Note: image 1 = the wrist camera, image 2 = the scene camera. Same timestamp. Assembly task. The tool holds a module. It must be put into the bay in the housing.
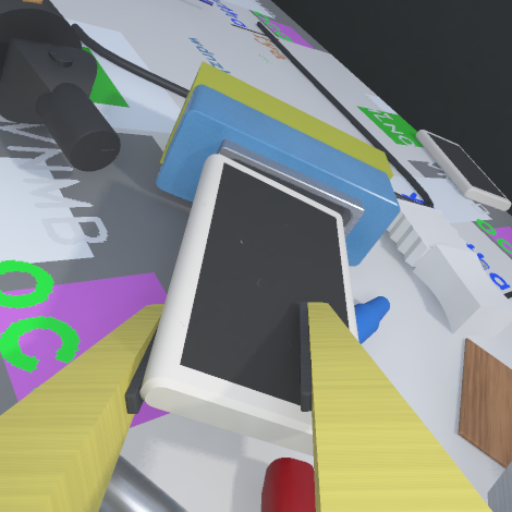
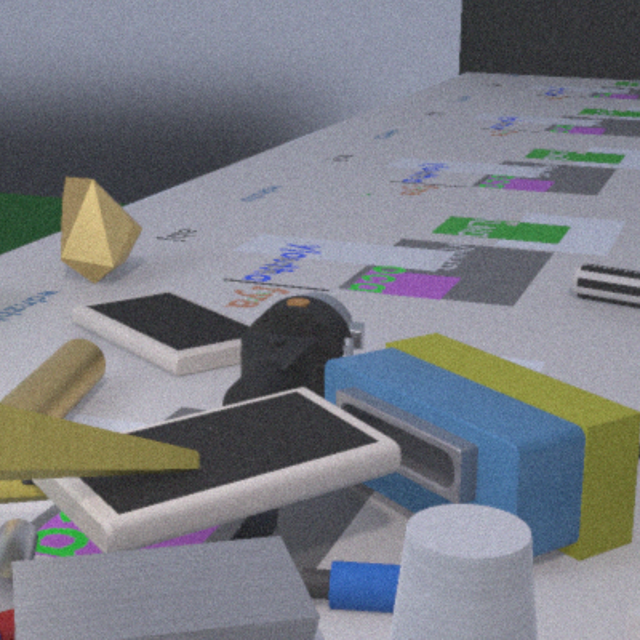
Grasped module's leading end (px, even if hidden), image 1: (275, 193)
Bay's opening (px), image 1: (287, 197)
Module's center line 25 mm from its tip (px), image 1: (273, 236)
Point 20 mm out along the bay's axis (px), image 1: (289, 227)
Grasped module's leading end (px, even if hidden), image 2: (350, 426)
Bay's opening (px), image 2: (393, 444)
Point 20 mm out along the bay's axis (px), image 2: (339, 458)
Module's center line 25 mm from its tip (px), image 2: (279, 445)
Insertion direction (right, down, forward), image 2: [0.82, -0.12, 0.57]
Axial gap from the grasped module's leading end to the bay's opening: 11 mm
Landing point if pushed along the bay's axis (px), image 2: (378, 420)
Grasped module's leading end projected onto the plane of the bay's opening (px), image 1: (275, 178)
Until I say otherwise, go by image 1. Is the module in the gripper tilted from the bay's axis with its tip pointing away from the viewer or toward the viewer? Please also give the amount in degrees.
1 degree toward
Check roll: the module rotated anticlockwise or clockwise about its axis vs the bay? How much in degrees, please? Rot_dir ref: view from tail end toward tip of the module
2 degrees clockwise
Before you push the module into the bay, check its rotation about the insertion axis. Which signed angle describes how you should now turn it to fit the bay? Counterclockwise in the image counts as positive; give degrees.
+2°
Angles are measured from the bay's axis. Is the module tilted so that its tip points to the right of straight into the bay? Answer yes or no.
yes
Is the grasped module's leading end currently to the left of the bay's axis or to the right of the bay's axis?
Left
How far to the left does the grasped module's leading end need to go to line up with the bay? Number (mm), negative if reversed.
-4
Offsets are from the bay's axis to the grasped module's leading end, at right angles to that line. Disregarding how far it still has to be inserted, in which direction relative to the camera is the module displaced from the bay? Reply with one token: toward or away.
toward
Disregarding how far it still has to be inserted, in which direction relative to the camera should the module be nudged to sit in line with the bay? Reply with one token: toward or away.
away
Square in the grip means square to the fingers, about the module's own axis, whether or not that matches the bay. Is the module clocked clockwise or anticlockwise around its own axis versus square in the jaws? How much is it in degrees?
31 degrees clockwise
